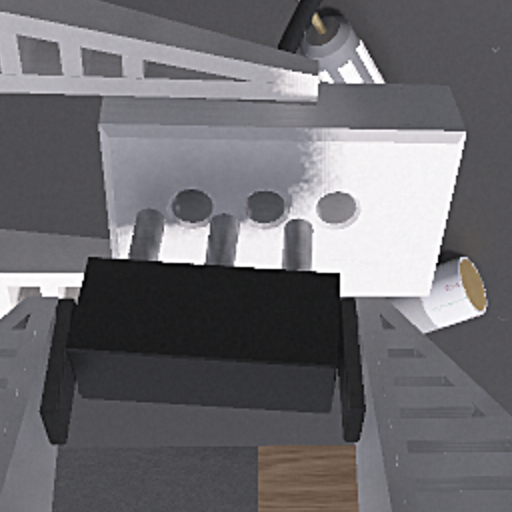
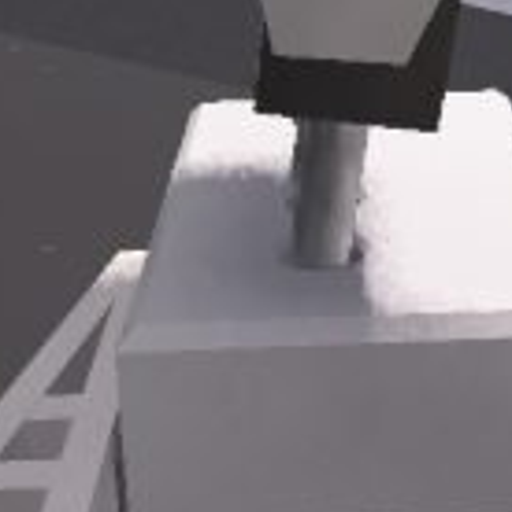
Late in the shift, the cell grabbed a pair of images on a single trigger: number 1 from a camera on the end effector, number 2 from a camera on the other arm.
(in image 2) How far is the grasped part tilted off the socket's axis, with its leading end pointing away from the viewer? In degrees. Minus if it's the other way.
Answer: +7
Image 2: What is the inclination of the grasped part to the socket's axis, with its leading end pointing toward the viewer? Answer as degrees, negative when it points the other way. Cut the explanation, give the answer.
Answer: -7
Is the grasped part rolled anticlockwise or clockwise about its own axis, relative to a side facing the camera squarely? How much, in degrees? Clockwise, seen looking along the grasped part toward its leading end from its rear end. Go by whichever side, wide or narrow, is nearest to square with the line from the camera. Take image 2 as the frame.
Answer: 4 degrees anticlockwise
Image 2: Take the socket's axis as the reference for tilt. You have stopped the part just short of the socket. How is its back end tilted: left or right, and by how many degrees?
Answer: Right, 10°
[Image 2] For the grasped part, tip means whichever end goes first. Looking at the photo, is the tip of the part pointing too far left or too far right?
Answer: It's pointing too far left.
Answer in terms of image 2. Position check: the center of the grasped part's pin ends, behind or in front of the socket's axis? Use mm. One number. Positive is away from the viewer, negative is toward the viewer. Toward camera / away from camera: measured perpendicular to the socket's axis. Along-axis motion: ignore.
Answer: -6.7
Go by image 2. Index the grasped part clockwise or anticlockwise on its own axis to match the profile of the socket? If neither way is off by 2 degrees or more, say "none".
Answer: none
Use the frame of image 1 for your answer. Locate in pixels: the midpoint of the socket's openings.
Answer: (265, 209)
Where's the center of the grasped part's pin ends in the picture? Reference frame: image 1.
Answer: (225, 223)
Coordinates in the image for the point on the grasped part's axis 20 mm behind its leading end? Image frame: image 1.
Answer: (211, 322)
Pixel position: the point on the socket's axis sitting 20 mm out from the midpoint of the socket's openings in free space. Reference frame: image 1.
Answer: (271, 290)
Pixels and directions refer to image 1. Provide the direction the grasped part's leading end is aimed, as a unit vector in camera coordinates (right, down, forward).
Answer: [0.04, -0.80, 0.59]
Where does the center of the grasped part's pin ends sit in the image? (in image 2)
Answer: (317, 181)
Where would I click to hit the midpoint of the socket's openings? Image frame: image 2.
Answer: (322, 196)
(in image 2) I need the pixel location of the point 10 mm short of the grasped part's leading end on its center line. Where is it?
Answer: (332, 74)
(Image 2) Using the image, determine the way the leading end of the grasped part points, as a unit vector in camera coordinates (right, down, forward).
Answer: [-0.13, 0.94, 0.33]
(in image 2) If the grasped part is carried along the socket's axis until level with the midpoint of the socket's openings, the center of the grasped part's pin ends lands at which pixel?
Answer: (319, 224)
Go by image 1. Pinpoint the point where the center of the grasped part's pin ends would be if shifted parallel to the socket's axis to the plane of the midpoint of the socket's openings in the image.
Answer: (224, 208)
